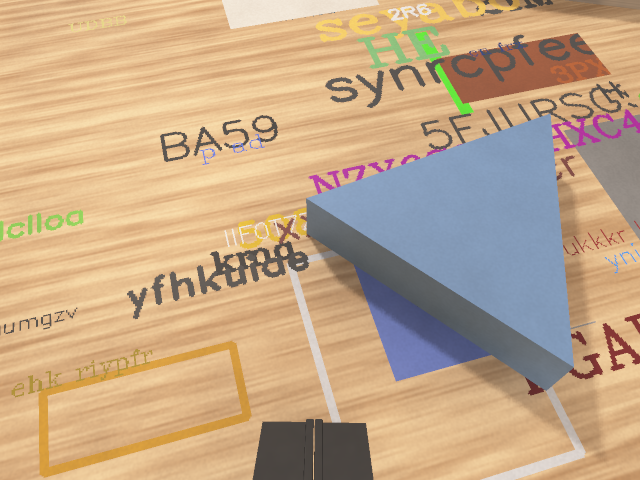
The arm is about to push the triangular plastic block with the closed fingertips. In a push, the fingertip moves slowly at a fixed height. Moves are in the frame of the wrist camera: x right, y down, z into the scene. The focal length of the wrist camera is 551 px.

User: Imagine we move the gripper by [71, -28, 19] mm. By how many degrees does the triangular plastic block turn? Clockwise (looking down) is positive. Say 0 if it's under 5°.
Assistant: -39

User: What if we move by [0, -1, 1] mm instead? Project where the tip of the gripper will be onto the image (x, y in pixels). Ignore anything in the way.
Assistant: [314, 432]

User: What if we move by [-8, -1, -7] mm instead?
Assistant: [270, 448]
